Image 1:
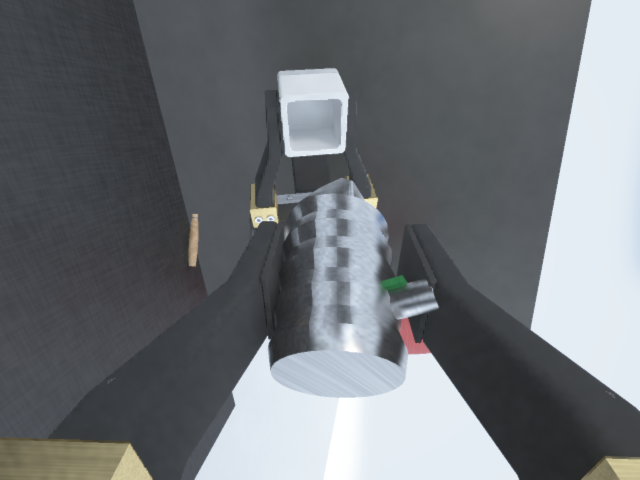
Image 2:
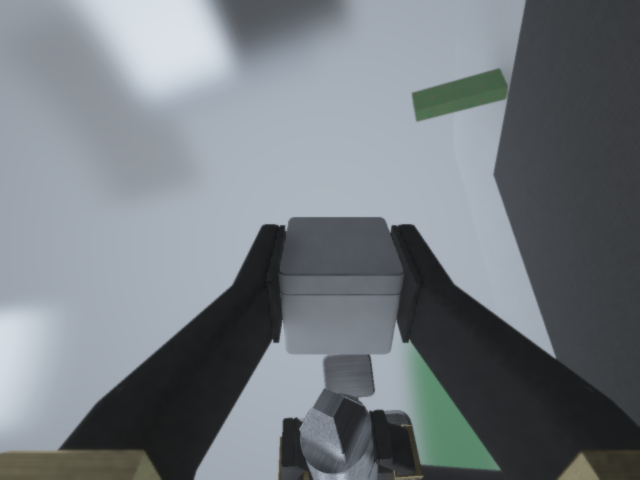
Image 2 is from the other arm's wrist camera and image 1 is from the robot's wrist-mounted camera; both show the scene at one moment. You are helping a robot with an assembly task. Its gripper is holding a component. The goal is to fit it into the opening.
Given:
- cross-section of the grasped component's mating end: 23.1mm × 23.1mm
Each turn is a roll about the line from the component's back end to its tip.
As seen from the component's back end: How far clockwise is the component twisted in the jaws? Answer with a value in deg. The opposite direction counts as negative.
-31

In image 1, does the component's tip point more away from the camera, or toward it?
away

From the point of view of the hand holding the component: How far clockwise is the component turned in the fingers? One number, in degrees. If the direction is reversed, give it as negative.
-31
